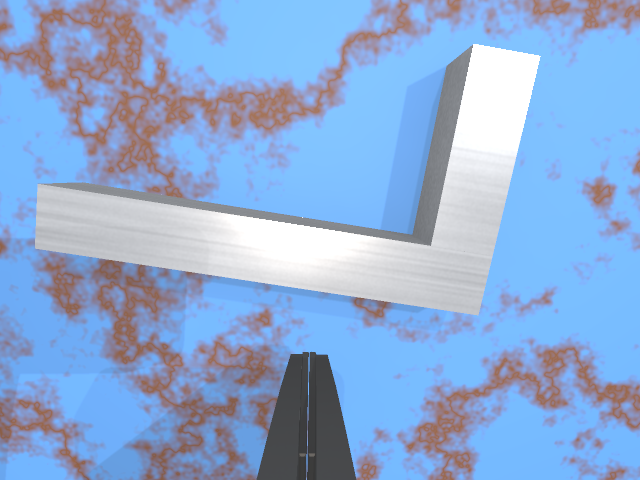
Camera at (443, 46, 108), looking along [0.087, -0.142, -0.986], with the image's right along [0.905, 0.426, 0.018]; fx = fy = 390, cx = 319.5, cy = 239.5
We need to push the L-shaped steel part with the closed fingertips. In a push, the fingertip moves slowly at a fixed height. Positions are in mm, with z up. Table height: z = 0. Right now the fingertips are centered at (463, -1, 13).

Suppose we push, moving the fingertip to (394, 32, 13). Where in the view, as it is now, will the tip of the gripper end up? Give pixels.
(99, 137)

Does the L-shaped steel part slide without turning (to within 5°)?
No.
